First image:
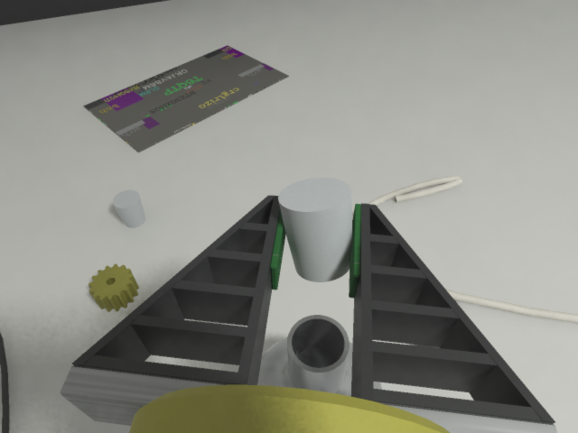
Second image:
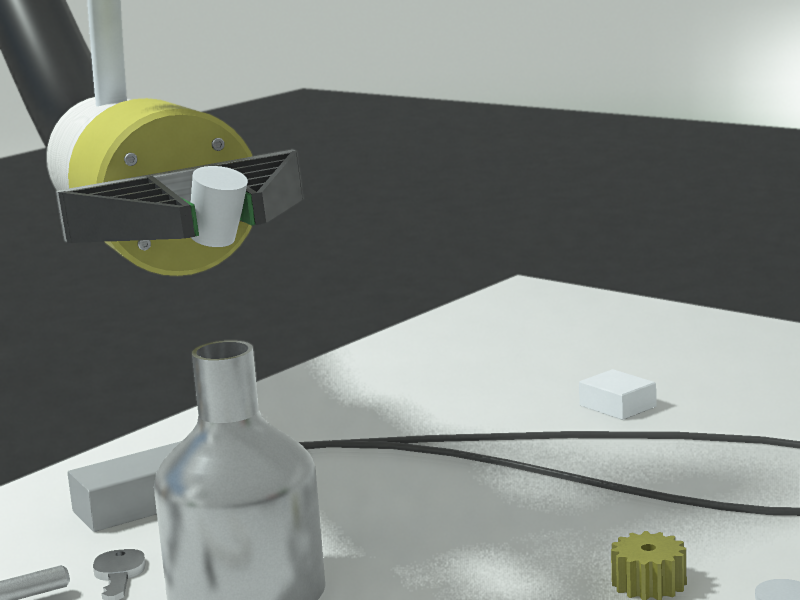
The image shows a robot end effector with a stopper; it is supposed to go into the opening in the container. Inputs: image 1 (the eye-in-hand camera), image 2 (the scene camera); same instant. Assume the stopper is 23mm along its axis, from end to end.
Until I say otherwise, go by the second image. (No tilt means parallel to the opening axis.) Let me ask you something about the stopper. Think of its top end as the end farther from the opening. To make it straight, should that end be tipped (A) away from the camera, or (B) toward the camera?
A
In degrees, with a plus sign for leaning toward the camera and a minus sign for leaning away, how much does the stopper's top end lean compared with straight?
+13.4°
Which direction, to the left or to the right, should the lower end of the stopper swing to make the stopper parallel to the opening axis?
right
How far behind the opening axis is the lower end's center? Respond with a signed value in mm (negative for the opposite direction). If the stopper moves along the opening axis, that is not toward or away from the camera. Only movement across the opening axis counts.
-2.0
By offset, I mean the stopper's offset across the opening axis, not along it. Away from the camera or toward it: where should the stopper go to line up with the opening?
Away from it
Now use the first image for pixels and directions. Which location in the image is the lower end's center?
[322, 264]
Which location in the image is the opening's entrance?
[318, 342]
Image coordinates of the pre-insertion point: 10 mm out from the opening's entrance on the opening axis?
[318, 328]
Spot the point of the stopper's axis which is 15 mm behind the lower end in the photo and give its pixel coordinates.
[317, 219]
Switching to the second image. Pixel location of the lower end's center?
[212, 236]
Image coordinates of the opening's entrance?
[222, 350]
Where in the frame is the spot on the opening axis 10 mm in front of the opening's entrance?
[219, 324]
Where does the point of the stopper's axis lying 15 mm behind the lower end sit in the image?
[217, 198]
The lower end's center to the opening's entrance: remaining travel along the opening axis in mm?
43.1 mm
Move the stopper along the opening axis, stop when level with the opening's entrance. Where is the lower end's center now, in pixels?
[223, 351]
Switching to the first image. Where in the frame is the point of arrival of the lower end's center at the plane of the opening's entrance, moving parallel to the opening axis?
[318, 336]
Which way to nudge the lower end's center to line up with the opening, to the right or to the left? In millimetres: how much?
left, 0.1 mm
